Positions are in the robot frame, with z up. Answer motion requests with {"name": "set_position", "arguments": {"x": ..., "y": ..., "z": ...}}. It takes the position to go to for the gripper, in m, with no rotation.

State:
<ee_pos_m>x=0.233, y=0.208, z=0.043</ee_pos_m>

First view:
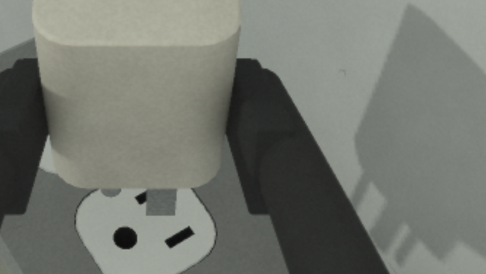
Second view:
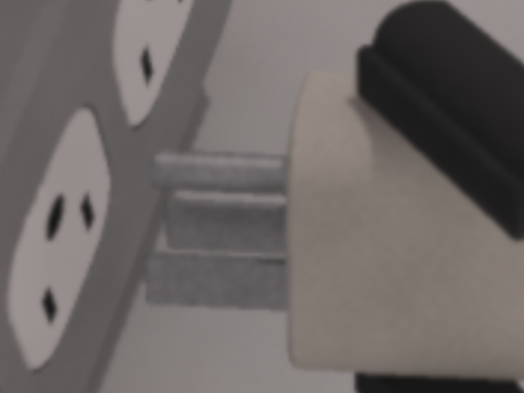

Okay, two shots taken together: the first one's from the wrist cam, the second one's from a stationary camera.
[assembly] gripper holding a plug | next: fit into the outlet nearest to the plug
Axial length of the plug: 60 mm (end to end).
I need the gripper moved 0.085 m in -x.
{"name": "set_position", "arguments": {"x": 0.148, "y": 0.208, "z": 0.043}}
